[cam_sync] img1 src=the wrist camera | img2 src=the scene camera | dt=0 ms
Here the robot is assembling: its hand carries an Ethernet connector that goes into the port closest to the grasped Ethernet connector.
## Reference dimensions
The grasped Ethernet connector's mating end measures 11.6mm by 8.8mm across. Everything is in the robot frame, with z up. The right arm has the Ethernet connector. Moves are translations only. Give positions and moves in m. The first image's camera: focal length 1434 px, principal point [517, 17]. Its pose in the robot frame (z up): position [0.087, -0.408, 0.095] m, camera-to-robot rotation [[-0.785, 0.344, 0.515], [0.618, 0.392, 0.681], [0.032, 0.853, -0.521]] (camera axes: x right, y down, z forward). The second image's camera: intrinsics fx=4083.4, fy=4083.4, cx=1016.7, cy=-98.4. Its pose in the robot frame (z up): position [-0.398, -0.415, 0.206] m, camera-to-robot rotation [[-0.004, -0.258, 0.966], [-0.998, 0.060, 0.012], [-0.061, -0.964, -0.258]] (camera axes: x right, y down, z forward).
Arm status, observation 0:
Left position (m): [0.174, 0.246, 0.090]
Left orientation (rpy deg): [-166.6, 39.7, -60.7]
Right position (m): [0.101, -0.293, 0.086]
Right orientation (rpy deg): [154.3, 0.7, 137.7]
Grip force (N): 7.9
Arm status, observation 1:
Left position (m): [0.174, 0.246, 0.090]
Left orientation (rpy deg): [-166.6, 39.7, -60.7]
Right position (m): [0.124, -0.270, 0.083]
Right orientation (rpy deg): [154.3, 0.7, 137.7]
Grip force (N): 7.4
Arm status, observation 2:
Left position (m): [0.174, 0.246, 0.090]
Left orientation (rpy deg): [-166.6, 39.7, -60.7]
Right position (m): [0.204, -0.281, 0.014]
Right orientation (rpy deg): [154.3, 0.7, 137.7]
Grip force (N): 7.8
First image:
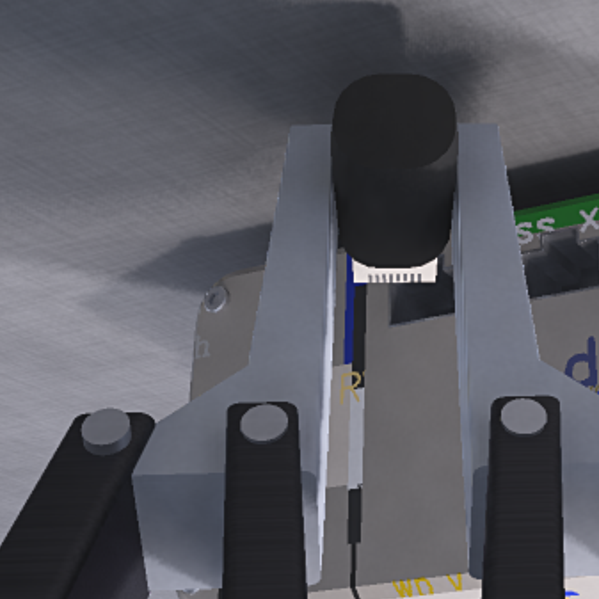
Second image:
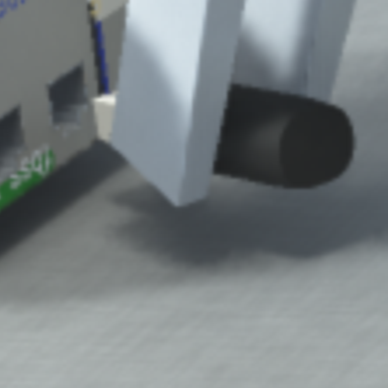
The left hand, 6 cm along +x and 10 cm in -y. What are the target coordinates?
[0.234, 0.146, 0.090]

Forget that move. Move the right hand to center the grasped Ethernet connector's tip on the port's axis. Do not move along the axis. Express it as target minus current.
[0.000, 0.000, 0.002]
